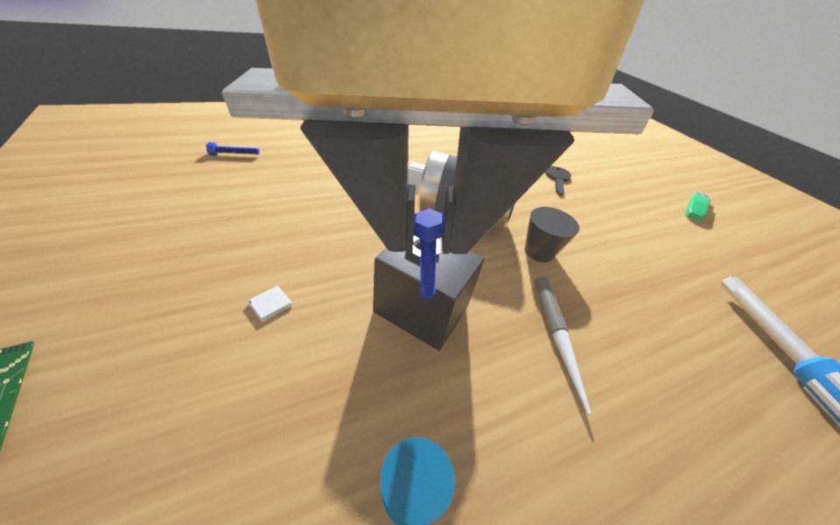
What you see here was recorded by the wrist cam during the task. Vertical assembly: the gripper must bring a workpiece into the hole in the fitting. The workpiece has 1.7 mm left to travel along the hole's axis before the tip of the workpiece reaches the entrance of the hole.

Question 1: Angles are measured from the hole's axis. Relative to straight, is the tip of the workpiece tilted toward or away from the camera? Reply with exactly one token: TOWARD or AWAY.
AWAY
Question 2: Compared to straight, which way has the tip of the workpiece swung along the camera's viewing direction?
Away from the camera
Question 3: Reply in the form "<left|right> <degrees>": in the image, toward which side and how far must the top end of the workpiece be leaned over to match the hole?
right 7
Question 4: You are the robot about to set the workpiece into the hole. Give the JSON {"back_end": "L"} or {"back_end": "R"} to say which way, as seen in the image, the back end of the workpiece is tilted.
{"back_end": "L"}
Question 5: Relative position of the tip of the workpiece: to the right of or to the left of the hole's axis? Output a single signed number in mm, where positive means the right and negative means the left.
5.7
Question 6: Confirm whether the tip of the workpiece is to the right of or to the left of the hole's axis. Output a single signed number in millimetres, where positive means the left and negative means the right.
-5.7
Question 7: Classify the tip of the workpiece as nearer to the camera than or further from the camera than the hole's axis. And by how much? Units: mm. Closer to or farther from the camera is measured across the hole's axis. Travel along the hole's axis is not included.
Nearer, 30.7 mm
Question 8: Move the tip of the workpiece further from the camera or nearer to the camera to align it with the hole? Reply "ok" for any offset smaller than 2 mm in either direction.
Further
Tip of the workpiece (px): [427, 292]
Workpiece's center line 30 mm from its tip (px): [428, 237]
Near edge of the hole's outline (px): [422, 249]
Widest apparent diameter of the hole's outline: 14 px
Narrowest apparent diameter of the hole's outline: 9 px
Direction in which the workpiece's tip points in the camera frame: [0.01, 0.68, 0.73]
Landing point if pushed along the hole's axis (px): [427, 295]
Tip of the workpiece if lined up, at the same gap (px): [423, 241]
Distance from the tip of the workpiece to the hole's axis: 31.2 mm
